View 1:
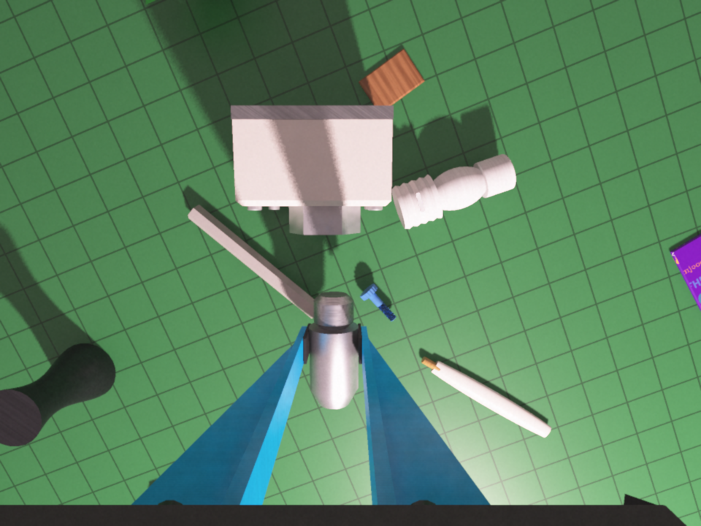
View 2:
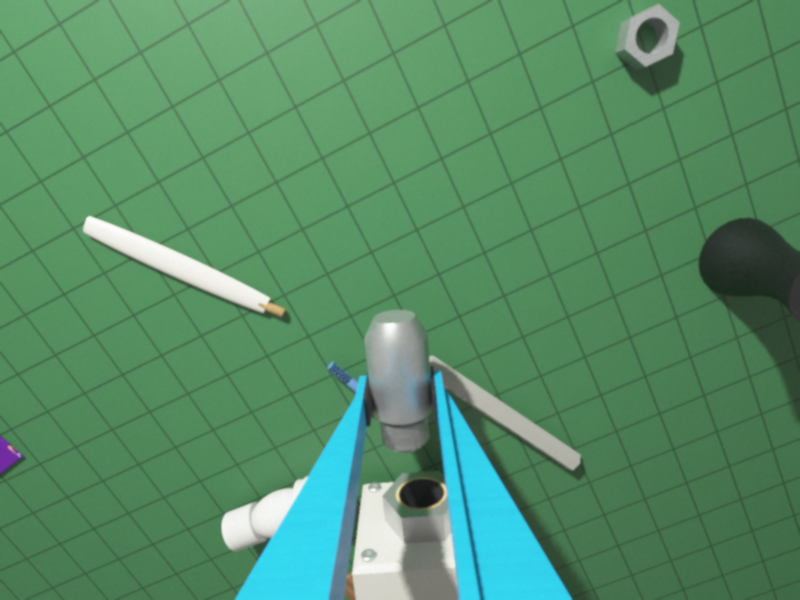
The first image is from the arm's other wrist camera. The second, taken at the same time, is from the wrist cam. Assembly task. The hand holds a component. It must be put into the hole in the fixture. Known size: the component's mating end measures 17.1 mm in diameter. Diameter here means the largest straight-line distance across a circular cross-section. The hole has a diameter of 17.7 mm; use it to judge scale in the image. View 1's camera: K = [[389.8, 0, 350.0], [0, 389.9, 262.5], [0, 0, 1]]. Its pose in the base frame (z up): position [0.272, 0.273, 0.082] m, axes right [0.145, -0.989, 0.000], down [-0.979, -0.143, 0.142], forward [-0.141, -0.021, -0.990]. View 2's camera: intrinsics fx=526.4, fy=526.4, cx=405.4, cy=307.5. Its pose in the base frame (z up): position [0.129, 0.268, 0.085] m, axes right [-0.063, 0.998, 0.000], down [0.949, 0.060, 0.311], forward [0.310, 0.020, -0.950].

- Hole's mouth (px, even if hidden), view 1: [324, 232]
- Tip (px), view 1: [333, 294]
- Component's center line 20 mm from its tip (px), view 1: [333, 339]
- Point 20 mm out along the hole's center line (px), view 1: [325, 278]
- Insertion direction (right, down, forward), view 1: [0.00, -0.99, -0.14]
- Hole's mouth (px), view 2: [421, 493]
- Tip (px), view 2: [406, 443]
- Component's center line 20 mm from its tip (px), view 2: [401, 393]
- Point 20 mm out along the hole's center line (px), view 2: [417, 448]
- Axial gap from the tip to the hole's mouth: 26 mm
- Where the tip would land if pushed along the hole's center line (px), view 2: [411, 503]
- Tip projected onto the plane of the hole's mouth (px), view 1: [333, 233]

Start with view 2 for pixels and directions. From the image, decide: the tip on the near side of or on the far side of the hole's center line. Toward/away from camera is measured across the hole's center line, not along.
Near side

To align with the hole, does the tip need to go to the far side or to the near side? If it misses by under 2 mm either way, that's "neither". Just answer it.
Far side

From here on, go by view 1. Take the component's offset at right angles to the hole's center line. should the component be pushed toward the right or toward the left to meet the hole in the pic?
toward the left
